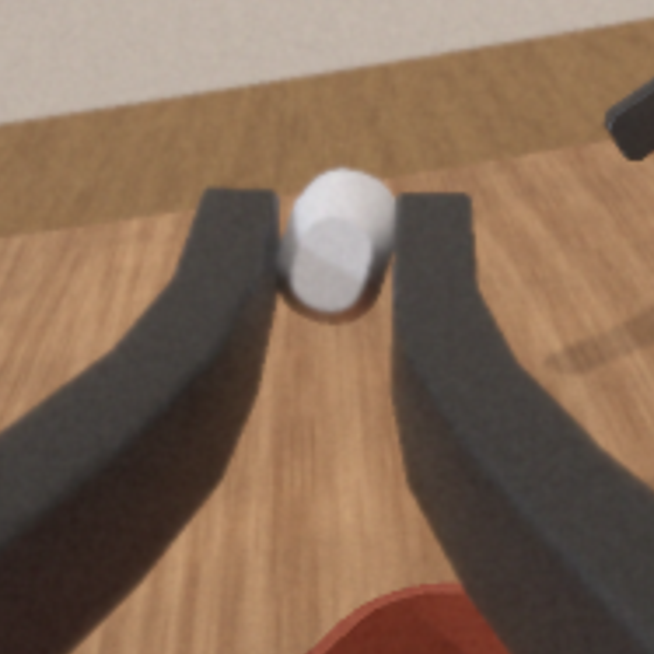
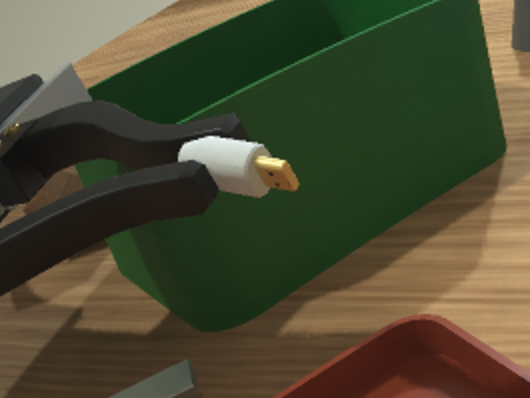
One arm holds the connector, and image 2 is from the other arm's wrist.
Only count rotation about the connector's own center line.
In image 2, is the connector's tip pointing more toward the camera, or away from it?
Toward

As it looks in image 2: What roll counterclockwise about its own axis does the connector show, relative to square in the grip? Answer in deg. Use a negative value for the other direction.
16

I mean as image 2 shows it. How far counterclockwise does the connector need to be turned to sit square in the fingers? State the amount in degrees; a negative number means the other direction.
-16

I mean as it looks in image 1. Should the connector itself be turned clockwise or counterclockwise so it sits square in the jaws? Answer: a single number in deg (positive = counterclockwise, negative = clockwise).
16

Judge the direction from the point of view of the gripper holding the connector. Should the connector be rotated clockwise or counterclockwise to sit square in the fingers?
Counterclockwise
